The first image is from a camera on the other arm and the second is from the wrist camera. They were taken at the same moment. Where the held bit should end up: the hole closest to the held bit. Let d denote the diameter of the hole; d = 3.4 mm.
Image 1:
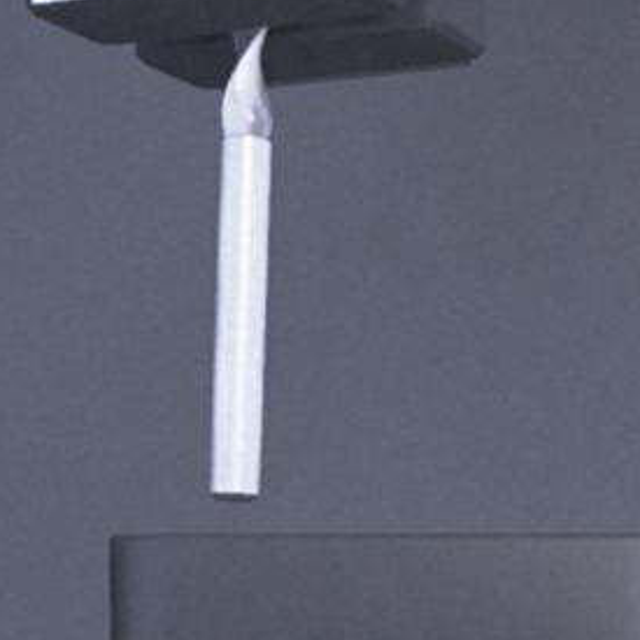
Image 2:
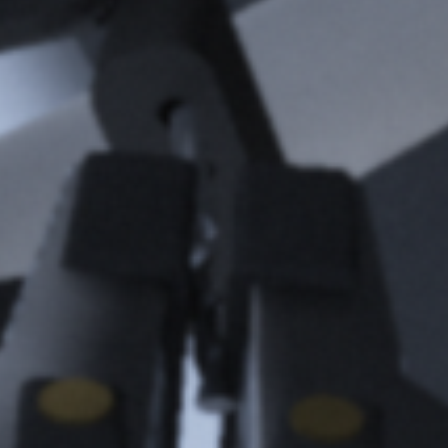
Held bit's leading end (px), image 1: [234, 499]
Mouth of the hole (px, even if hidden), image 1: [232, 536]
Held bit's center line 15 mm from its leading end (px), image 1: [241, 263]
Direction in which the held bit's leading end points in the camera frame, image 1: [-0.03, 1.00, 0.01]
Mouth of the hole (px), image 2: [174, 113]
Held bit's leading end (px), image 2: [187, 118]
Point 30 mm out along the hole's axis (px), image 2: [156, 260]
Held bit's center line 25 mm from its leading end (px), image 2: [199, 241]
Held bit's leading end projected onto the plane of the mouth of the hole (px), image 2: [188, 109]
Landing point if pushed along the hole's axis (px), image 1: [234, 536]
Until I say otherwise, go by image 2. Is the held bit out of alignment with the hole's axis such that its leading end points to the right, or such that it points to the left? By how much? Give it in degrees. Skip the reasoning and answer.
5° left
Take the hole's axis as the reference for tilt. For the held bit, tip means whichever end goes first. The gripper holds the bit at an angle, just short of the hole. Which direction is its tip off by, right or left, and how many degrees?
Left, 5 degrees
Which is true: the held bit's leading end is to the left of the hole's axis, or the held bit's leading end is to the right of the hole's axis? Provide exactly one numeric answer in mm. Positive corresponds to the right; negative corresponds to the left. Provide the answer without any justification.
+1.4
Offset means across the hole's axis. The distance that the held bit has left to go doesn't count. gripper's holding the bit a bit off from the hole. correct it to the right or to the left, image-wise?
to the left
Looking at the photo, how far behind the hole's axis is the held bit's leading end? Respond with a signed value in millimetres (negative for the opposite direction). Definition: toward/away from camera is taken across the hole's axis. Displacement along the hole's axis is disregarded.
-0.7
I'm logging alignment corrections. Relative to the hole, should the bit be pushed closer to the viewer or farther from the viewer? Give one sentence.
It should be pushed farther from the viewer.
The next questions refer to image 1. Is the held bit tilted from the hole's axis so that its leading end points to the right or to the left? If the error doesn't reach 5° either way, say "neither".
neither
